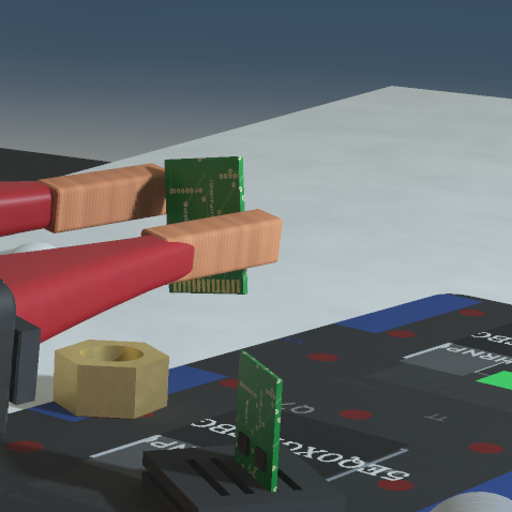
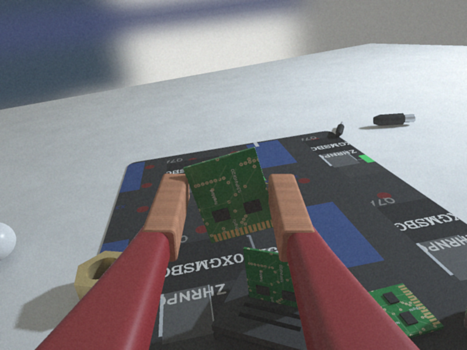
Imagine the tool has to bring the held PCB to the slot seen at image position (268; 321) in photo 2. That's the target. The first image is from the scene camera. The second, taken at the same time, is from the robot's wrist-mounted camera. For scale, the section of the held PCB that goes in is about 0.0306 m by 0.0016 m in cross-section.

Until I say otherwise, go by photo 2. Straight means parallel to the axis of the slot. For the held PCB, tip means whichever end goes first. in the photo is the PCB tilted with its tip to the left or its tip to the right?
right
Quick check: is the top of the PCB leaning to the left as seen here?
Yes.
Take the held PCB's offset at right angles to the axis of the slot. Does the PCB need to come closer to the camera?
Yes.
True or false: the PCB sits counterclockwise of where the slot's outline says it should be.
True.
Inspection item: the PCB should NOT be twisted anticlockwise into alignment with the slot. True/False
True
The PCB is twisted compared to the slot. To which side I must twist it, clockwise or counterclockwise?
Clockwise
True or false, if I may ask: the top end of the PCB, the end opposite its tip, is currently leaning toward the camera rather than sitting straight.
False
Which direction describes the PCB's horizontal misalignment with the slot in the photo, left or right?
Left
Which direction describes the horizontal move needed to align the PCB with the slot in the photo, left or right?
Right
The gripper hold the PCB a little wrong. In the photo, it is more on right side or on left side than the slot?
Left side
